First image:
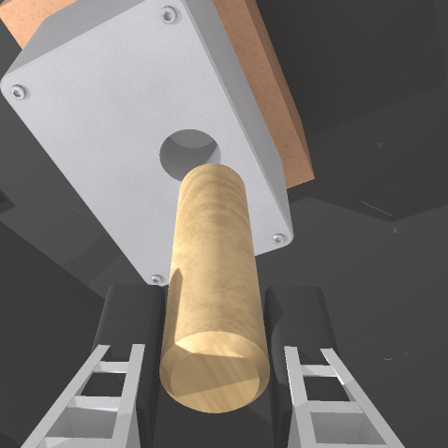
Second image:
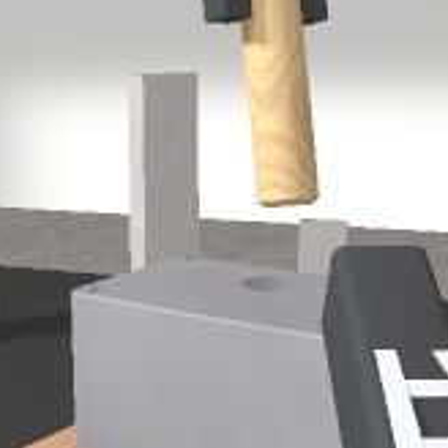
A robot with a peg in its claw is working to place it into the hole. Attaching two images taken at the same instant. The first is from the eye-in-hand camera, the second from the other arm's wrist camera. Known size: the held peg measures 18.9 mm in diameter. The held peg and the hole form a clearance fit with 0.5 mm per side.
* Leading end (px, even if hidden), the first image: [212, 191]
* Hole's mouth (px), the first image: [190, 157]
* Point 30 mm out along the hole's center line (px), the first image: [185, 214]
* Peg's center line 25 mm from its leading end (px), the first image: [212, 235]
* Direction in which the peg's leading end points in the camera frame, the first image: [0.02, -0.54, 0.84]
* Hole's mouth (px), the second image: [273, 283]
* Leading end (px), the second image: [288, 206]
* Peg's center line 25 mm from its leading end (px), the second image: [281, 123]
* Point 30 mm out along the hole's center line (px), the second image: [274, 184]
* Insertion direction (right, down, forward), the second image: [0.02, 0.99, 0.16]
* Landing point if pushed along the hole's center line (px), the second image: [287, 278]
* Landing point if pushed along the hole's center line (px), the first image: [213, 150]

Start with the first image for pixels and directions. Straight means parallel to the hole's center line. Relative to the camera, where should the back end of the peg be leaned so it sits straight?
Away from the camera

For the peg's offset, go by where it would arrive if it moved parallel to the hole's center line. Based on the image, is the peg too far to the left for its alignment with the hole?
No

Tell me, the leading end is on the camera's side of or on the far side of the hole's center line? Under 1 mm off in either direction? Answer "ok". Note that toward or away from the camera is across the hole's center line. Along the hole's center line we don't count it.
Camera's side

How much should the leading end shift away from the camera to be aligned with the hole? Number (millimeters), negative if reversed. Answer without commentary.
3
